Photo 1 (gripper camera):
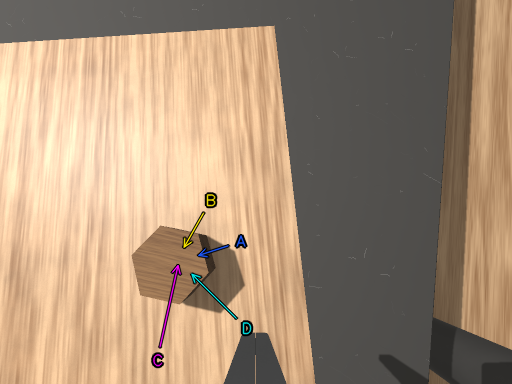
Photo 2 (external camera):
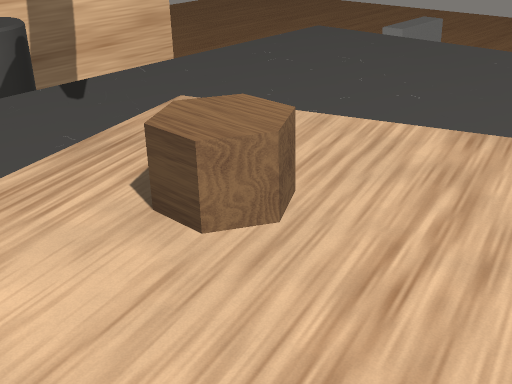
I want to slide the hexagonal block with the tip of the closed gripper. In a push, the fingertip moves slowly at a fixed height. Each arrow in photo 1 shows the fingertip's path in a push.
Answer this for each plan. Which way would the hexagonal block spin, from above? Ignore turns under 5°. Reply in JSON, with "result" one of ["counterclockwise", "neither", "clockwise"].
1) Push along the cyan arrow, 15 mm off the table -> {"result": "neither"}
